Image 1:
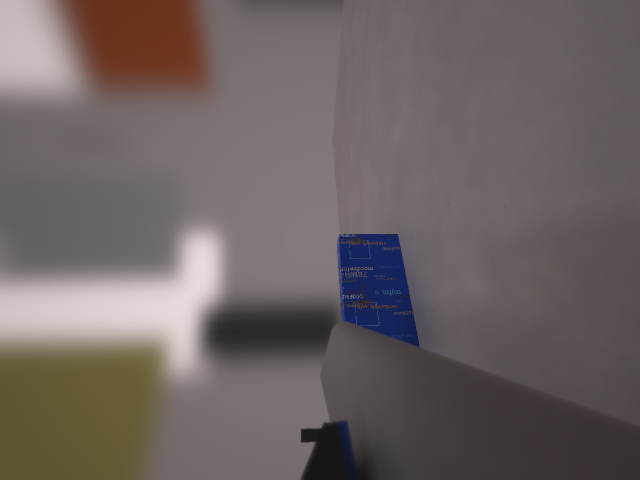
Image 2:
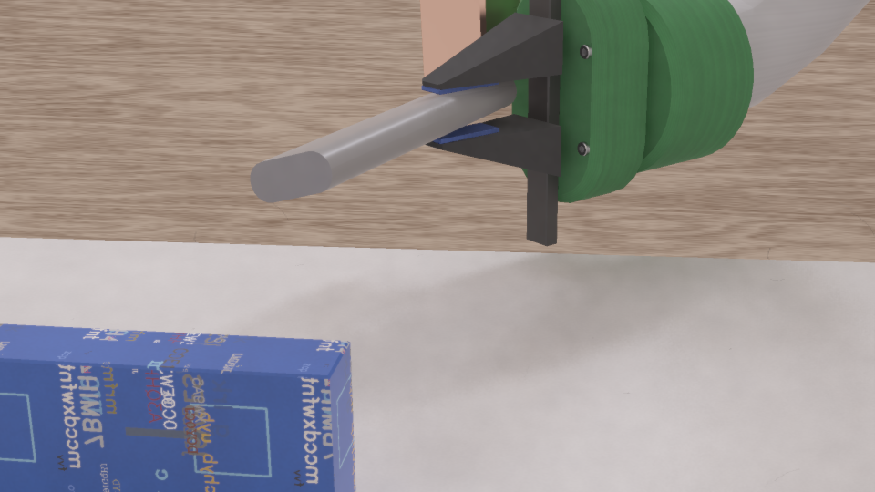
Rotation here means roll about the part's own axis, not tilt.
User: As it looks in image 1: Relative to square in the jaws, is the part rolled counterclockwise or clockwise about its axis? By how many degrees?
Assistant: 17° clockwise

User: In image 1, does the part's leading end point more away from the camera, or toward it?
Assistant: Away
